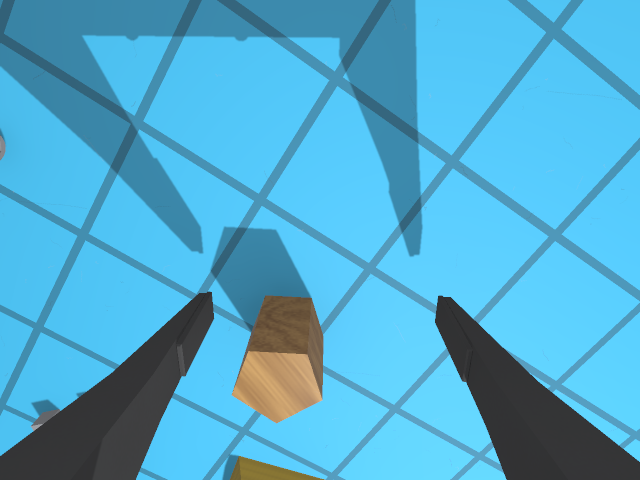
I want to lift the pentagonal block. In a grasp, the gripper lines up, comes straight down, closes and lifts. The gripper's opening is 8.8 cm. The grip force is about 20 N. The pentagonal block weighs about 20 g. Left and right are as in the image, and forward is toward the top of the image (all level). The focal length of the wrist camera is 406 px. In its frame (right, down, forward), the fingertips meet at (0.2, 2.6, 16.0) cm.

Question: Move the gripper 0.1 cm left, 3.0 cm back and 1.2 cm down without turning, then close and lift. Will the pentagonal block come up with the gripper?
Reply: Yes
